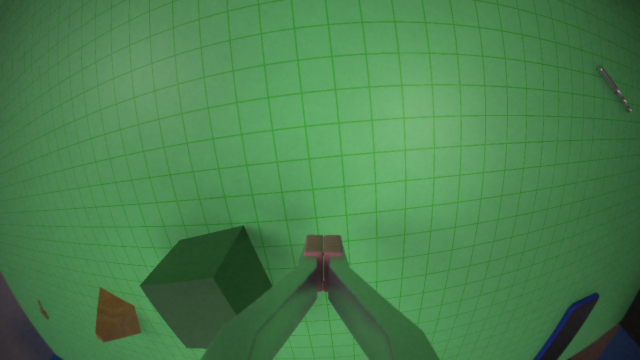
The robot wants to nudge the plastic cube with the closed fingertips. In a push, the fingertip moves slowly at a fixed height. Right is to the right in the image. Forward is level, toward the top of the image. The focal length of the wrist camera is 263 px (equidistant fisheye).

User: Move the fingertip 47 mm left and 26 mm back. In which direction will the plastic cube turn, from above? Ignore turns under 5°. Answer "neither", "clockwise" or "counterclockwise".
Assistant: neither

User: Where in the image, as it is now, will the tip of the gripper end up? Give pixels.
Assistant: [230, 291]

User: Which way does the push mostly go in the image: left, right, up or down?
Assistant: left
